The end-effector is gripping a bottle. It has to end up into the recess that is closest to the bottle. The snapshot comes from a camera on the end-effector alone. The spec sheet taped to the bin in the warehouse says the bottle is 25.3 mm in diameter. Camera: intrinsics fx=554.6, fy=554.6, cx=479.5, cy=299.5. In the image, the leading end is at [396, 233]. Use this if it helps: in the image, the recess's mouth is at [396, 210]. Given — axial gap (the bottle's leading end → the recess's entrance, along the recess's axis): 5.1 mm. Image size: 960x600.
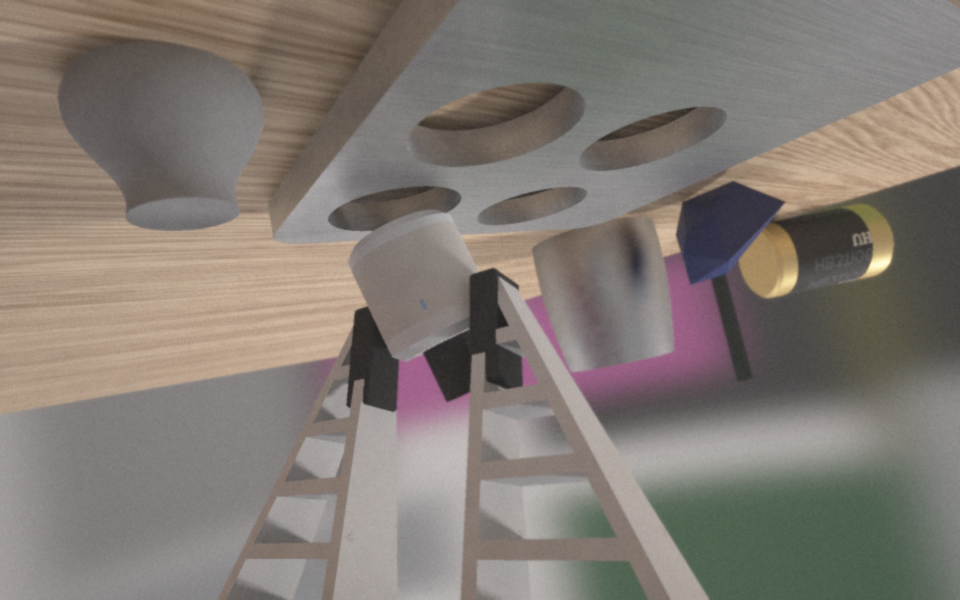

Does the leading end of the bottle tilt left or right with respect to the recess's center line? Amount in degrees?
Left, 14°
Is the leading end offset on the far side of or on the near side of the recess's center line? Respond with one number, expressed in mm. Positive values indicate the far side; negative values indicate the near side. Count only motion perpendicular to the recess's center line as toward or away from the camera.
0
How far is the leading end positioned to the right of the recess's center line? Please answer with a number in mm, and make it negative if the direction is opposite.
-1
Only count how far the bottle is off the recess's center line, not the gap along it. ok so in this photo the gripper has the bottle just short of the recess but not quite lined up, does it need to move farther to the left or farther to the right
farther to the right
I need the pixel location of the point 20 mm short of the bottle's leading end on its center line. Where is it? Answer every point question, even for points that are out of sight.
[435, 312]
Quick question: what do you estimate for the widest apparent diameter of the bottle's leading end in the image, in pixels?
95 px
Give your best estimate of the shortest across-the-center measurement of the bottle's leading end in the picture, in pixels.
23 px
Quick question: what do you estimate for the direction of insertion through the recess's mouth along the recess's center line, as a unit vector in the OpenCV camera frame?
[-0.21, -0.97, 0.10]
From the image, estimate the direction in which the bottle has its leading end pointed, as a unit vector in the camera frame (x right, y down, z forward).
[-0.44, -0.89, 0.07]
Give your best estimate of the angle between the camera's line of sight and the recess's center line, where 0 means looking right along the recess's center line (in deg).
73°
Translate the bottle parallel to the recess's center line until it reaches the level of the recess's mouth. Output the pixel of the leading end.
[392, 211]
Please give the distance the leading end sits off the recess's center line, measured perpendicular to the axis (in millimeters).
1 mm
